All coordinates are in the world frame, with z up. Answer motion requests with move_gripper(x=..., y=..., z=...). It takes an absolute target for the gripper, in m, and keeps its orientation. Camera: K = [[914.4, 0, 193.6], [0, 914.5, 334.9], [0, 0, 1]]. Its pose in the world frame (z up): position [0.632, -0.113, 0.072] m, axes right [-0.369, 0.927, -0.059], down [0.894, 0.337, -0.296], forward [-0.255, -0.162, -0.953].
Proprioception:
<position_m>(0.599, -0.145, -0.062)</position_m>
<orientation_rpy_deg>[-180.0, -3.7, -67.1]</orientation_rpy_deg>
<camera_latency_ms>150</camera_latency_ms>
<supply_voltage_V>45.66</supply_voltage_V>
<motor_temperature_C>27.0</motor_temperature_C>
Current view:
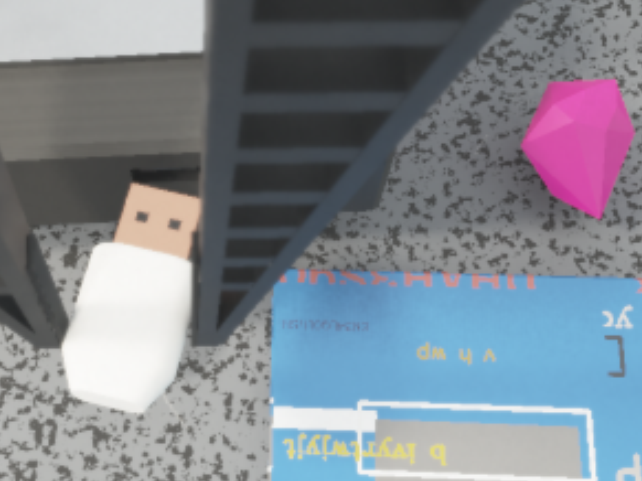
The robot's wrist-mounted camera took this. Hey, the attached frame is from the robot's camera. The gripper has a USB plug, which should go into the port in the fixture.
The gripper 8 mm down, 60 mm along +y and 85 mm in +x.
move_gripper(x=0.684, y=-0.085, z=-0.070)
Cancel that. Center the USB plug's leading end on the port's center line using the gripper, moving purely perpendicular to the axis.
move_gripper(x=0.599, y=-0.145, z=-0.068)
